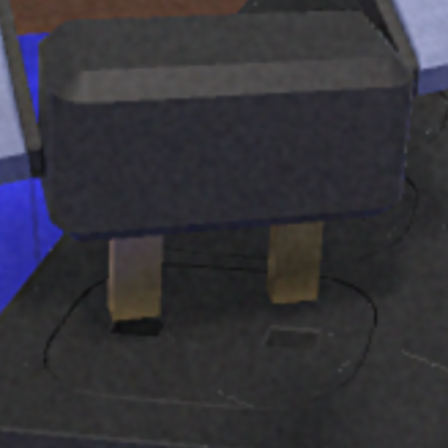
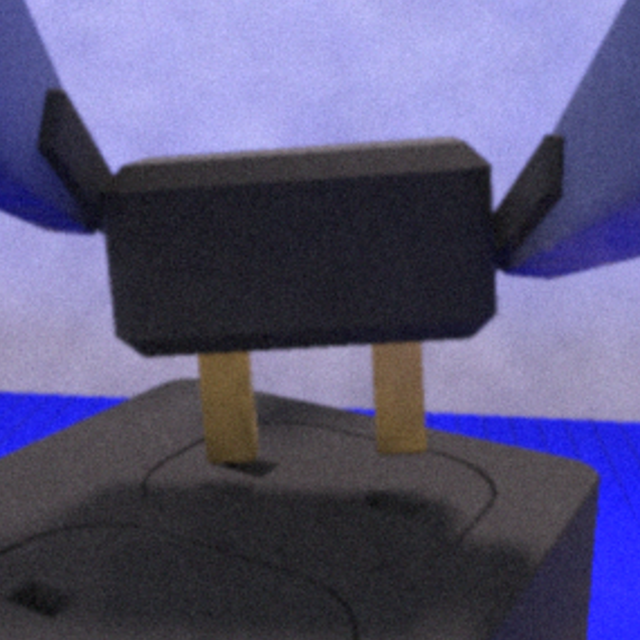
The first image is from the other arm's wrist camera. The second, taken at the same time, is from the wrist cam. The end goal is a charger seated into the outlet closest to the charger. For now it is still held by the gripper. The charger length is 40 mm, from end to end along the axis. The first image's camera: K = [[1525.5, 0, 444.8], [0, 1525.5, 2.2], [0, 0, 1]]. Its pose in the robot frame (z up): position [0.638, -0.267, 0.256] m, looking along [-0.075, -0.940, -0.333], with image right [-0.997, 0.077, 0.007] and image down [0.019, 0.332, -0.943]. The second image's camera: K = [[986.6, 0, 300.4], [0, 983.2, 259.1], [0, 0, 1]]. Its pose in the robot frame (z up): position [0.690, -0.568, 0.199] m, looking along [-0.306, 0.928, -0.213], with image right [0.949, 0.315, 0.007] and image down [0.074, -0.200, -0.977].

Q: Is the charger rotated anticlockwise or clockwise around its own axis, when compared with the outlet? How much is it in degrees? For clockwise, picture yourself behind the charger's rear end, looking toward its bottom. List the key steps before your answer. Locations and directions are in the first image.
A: Across its bottom, its midline runs from (110, 315) to (313, 294)
Matched to the outlet, that would run from (114, 288) to (314, 321)
So it's rolled about 28° anticlockwise
Final answer: 28 deg anticlockwise

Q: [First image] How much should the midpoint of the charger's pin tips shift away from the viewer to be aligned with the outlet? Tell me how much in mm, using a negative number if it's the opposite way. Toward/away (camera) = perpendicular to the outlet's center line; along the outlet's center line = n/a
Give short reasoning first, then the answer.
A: The first image: bottom at (213, 305), outlet at (214, 331)
The second image: bottom at (317, 454), outlet at (318, 482)
Let g be the gap along the axis, d the offset away from the first image's camera, and s the offset to the right in the first image
s ≈ 0.1 mm
In the first image it looks 3.5 mm out along the axis: 0.85 g + 0.52 d = 3.5
In the second image it looks 3.6 mm out along the axis: 0.91 g - 0.42 d + 0.09 s = 3.6
Solving: g = 4.0 mm, d = 0.2 mm
Final answer: -0.2

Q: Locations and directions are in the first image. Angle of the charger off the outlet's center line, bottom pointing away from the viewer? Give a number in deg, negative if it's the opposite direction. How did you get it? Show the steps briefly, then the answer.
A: Bottom at (213, 305)
30 mm back along its center line: (224, 107)
If it were straight, that would be at (204, 104)
The difference has a component of 3.0 px toward the viewer
At about 3.0 px/mm, that's 3.0 / 3.0 = 1.0 mm
Its rear end leans asin(1.0 / 30) = 2° that way, so its bottom points away from the viewer
Final answer: 2
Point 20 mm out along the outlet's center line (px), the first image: (207, 201)
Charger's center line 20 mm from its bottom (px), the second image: (306, 305)
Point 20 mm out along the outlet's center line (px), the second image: (319, 337)
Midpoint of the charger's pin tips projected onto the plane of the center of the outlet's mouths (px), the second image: (316, 483)
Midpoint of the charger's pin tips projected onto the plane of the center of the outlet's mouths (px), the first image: (215, 330)

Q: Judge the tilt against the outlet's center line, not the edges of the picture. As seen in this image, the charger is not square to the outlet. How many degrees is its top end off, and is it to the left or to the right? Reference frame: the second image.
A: 5 degrees, to the left

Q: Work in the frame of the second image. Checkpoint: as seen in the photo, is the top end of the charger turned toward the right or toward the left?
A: left

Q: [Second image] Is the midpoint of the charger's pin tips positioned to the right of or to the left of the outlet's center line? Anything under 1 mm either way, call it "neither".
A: neither
